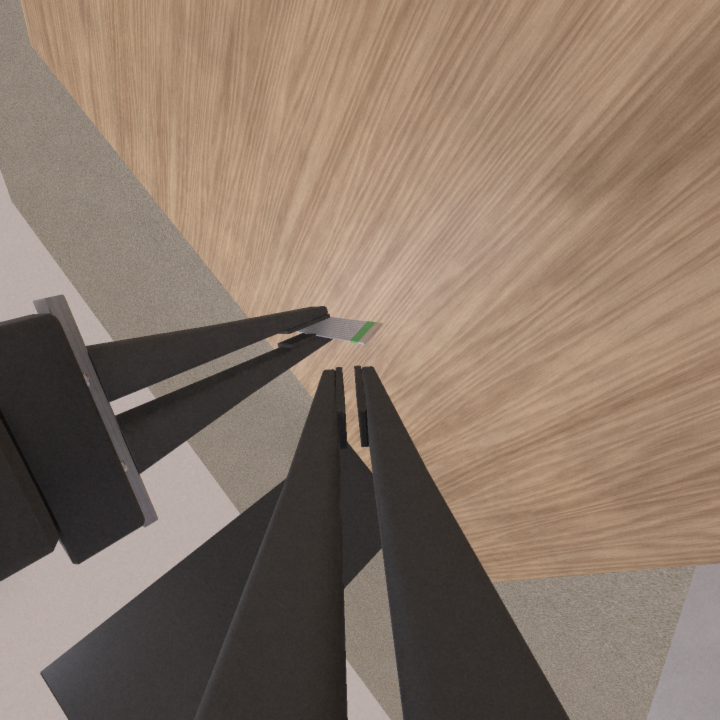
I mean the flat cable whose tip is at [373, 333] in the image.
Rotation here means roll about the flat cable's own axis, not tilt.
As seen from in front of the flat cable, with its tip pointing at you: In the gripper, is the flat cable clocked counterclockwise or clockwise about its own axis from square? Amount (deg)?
23 degrees counterclockwise

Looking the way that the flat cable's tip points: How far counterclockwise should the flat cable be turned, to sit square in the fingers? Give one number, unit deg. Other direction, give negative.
23

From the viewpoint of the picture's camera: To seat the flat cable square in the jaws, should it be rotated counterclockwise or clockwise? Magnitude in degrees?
23 degrees clockwise
